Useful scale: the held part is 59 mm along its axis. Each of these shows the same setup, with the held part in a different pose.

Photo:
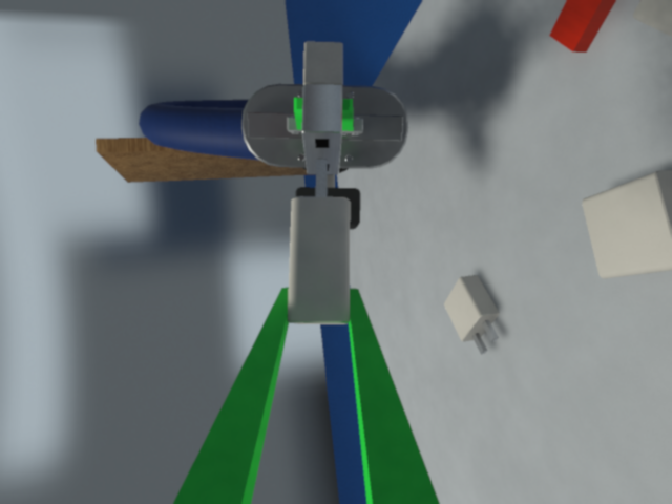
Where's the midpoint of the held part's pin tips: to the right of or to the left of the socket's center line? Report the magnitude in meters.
0.0000 m

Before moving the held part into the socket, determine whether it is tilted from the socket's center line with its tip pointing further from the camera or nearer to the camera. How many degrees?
0 degrees

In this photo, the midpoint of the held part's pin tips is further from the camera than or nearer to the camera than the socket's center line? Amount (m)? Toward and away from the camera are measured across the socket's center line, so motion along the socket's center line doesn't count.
0.0000 m

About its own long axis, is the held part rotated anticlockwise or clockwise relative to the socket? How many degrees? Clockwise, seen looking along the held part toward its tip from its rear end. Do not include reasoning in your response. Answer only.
0 degrees

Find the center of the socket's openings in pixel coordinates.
(322, 156)

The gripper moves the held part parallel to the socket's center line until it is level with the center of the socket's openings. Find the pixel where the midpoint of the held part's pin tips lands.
(322, 156)

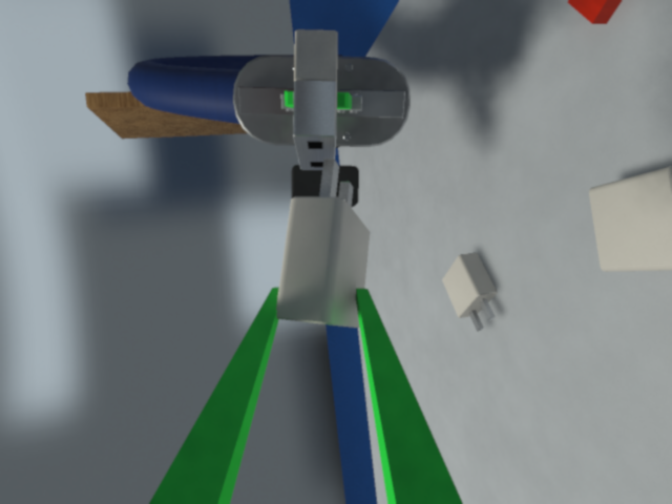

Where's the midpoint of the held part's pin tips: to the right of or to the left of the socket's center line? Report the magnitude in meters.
right, 0.0094 m

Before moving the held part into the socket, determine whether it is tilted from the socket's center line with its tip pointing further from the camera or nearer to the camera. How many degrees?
further, 6 degrees

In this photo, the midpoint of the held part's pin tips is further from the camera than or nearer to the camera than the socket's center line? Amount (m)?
further, 0.0079 m

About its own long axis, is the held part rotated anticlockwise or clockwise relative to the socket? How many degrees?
anticlockwise, 18 degrees

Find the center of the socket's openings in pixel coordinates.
(316, 155)

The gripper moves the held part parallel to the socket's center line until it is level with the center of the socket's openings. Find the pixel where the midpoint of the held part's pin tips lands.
(340, 162)

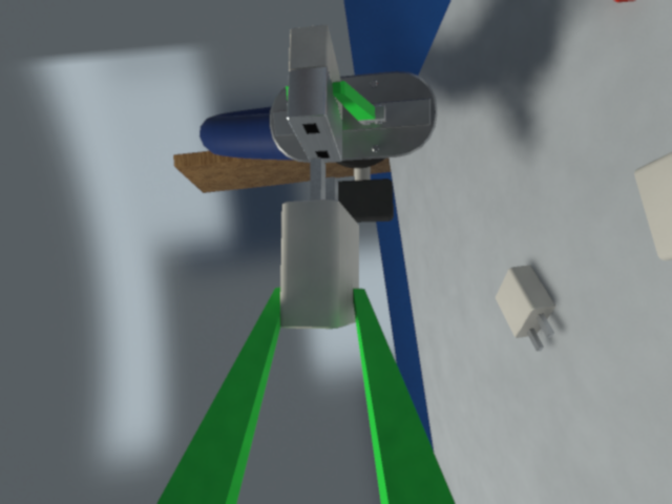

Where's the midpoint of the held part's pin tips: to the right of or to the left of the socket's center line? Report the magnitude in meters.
right, 0.0034 m

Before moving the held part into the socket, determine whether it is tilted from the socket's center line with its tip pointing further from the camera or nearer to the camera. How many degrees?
nearer, 4 degrees

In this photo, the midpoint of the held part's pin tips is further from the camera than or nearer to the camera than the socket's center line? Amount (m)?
nearer, 0.0007 m

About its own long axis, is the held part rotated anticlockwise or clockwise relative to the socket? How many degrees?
anticlockwise, 3 degrees

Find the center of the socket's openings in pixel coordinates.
(317, 142)

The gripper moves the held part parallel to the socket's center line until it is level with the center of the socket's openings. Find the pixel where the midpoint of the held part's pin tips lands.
(325, 142)

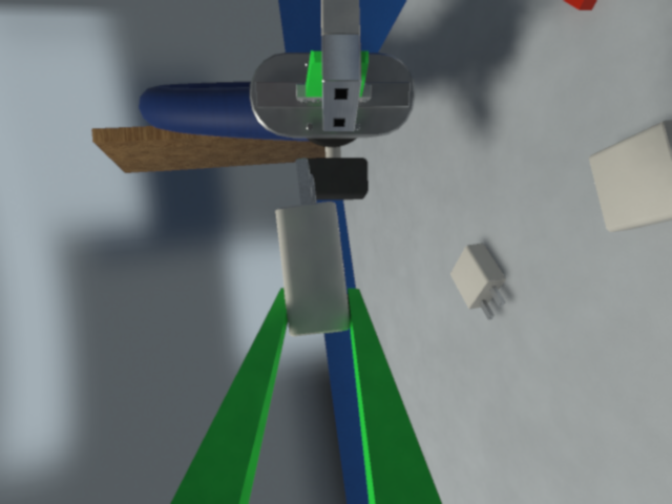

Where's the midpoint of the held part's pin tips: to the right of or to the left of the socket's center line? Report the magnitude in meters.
left, 0.0141 m

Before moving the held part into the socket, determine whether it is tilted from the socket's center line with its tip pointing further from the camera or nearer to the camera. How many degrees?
nearer, 6 degrees

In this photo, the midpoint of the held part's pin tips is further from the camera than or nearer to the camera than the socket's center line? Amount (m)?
nearer, 0.0065 m

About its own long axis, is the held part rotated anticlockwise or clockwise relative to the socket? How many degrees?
anticlockwise, 3 degrees

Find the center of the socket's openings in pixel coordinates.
(340, 109)

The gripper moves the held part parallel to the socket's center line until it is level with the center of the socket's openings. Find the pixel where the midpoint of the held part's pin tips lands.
(305, 100)

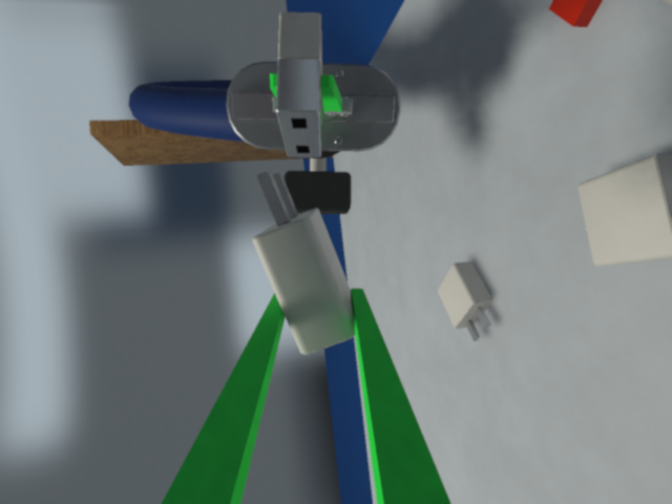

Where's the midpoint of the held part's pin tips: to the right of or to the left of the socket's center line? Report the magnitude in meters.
left, 0.0110 m

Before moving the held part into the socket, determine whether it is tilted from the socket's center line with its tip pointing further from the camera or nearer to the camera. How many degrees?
nearer, 16 degrees

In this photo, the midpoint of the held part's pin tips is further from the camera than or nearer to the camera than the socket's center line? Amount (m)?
nearer, 0.0051 m

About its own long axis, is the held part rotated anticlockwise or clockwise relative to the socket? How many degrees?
anticlockwise, 6 degrees

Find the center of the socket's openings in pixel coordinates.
(301, 137)

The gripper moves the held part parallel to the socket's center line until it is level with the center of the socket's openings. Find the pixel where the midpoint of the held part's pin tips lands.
(271, 129)

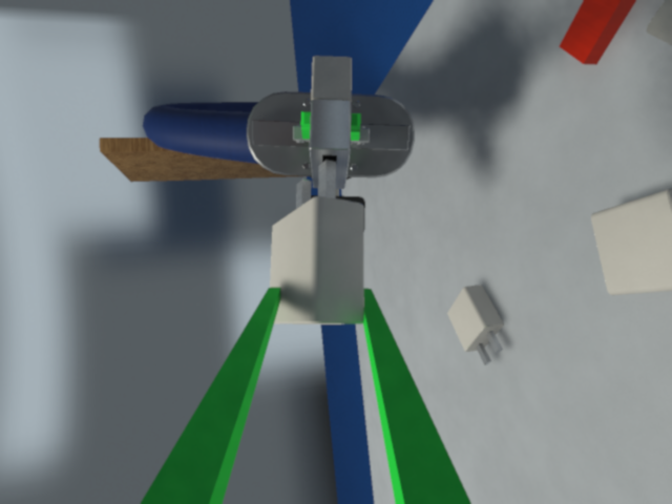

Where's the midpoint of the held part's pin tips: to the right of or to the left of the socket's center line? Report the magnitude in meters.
left, 0.0058 m

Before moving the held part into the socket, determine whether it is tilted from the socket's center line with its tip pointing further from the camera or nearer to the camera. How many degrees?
0 degrees

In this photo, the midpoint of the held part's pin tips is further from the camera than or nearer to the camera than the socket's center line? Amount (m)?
further, 0.0014 m

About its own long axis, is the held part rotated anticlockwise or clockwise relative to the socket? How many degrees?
clockwise, 27 degrees

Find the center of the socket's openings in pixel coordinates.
(329, 171)

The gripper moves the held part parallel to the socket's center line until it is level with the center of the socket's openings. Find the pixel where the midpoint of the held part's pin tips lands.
(314, 172)

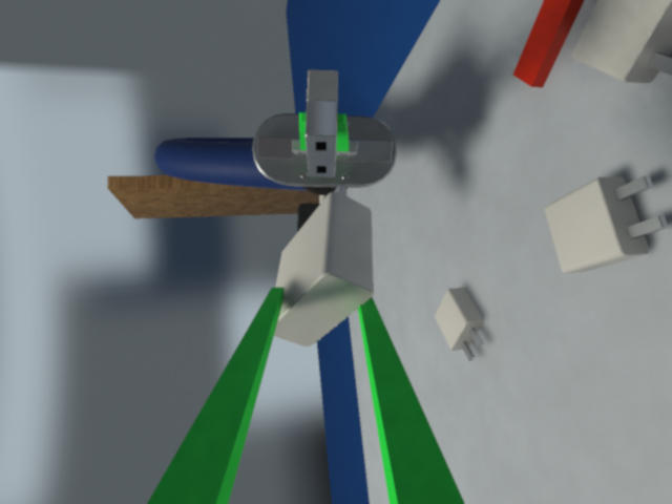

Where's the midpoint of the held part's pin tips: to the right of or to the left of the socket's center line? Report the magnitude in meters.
right, 0.0032 m

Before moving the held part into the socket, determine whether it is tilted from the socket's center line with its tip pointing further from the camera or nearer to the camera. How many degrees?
further, 25 degrees

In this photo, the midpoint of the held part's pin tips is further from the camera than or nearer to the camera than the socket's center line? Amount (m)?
nearer, 0.0066 m

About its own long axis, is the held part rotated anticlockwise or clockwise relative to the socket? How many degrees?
clockwise, 30 degrees

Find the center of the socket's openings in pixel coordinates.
(321, 158)

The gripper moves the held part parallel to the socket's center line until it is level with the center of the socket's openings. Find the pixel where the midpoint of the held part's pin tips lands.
(328, 151)

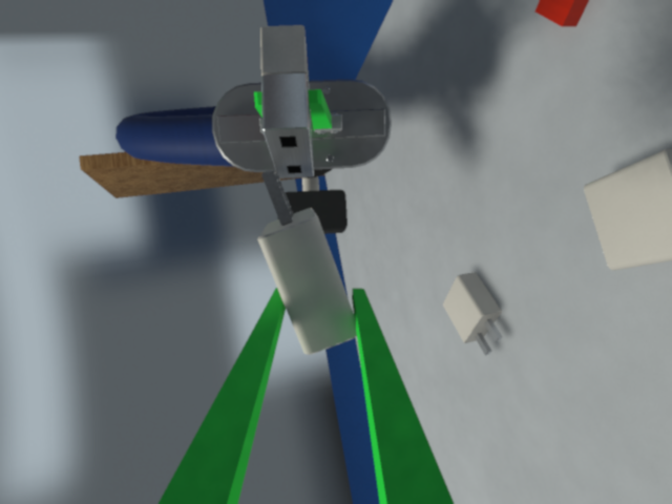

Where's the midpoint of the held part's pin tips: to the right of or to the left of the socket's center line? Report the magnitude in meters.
left, 0.0078 m

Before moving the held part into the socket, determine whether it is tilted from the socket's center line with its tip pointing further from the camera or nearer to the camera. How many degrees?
nearer, 21 degrees

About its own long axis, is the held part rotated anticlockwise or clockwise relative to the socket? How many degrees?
0 degrees

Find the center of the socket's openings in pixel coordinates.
(291, 156)

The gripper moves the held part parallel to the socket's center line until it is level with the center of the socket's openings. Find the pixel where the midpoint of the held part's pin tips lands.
(269, 157)
